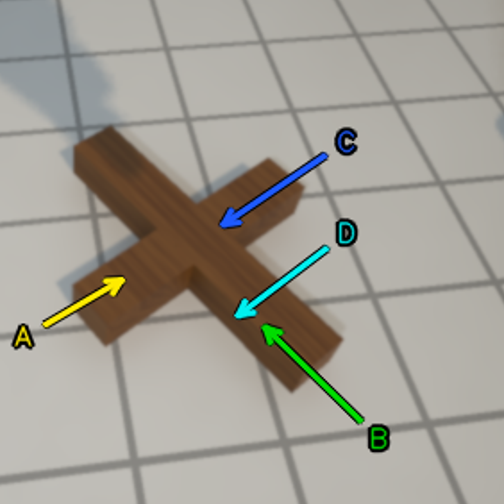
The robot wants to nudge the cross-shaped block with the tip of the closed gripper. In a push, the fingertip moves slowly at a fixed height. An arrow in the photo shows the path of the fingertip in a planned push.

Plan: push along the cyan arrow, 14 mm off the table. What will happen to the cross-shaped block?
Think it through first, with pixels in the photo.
The push goes from (326, 248) to (238, 315).
In the photo, it goes mostly left.
The center of mass is at (192, 246). Projected to the push's height, it's at (193, 241).
The push's line passes below the center of mass.
Pushing left, below the center of mass, turns it clockwise.
Answer: It slides, and turns clockwise by about 20° (seen from above).
